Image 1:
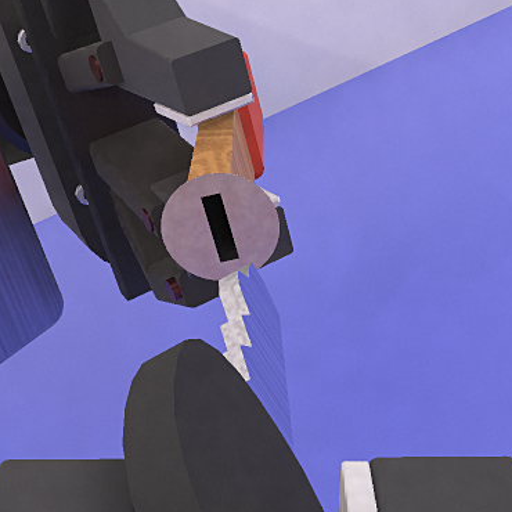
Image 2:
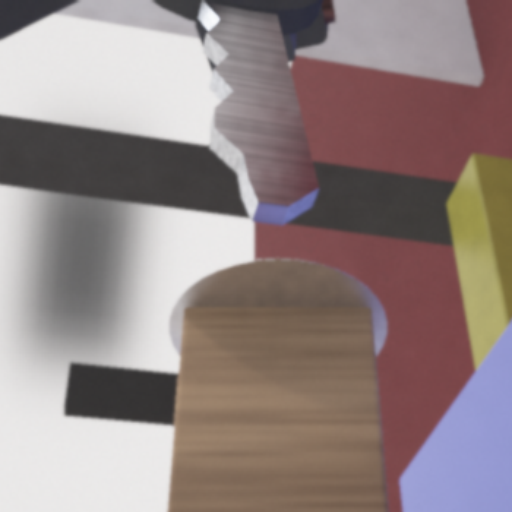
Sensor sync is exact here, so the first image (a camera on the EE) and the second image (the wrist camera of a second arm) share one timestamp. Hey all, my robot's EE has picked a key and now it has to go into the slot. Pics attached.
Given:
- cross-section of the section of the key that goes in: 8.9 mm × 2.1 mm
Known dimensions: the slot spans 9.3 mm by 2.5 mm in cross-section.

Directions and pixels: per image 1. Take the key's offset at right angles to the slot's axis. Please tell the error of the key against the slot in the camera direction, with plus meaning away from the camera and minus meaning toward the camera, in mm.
-2 mm
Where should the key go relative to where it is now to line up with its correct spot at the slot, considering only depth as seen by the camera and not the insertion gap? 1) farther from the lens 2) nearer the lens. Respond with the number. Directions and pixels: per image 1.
1
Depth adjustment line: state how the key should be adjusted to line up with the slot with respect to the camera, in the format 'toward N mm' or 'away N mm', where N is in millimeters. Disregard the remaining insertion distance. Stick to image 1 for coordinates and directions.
away 2 mm
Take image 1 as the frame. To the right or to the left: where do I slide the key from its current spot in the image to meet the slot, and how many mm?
To the left, 4 mm
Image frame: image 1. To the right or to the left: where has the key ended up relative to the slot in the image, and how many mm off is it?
To the right, 4 mm
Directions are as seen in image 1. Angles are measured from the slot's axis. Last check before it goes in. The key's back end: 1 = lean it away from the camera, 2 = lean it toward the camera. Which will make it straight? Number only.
1
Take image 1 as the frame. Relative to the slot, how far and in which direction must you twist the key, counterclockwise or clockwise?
Twist it 16.0° clockwise.
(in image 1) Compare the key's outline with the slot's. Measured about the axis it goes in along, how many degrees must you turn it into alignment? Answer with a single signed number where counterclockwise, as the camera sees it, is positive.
-16.0 degrees
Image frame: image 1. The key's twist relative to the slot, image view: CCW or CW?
CCW
